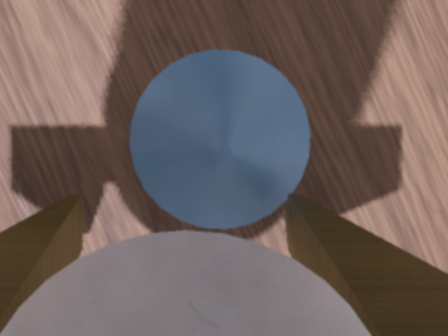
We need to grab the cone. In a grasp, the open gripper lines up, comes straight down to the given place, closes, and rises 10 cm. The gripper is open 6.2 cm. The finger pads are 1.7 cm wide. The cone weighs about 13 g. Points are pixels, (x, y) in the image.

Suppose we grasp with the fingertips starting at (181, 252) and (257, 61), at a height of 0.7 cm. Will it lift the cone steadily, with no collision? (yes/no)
no
